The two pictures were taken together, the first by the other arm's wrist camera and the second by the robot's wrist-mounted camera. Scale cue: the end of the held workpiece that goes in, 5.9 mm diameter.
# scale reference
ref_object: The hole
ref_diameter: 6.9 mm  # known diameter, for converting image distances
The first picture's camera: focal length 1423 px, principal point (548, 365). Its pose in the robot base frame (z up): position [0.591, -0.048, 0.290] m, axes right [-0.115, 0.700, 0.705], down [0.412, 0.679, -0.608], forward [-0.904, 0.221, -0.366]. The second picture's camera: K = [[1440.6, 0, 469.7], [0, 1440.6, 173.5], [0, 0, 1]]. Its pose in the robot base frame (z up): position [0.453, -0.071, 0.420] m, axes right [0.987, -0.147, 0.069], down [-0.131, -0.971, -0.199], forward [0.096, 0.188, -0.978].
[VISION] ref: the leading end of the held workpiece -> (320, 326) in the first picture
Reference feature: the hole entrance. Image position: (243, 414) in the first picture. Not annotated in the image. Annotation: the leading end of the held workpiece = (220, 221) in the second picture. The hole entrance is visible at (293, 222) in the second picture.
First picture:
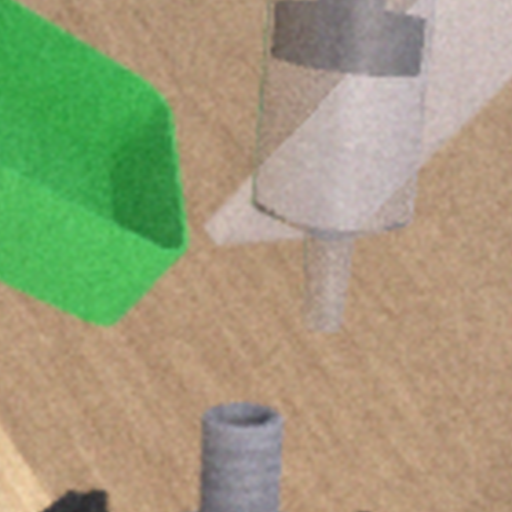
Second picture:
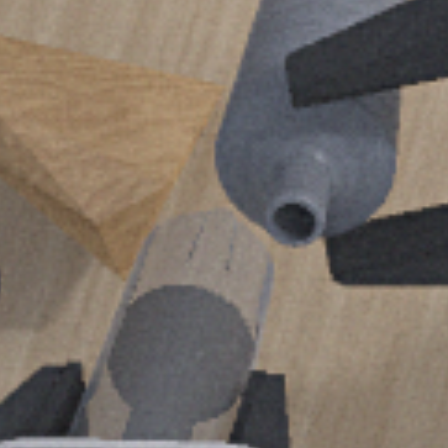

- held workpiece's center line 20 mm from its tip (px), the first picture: (336, 164)
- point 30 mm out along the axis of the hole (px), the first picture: (254, 161)
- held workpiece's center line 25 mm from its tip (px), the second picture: (193, 313)
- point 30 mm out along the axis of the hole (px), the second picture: (271, 336)
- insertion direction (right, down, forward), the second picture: [-0.01, -0.48, 0.88]
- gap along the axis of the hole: 9.3 mm
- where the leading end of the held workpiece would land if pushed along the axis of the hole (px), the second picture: (229, 190)
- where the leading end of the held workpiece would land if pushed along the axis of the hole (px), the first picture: (316, 398)

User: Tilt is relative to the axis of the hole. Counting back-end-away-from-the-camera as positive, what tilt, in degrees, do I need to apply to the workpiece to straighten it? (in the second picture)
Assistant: 2 degrees

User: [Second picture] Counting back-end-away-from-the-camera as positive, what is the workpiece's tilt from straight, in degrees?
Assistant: -2 degrees

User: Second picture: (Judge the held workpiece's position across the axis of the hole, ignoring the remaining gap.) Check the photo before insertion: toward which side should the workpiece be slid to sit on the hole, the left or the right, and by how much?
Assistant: The right, 10.6 mm

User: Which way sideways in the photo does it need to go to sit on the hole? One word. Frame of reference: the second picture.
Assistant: right

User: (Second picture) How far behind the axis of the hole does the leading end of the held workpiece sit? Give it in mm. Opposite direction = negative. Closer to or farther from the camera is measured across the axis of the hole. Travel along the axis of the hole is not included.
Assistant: -3.1

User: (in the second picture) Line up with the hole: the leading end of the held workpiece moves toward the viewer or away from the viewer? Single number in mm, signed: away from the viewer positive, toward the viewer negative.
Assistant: 3.1
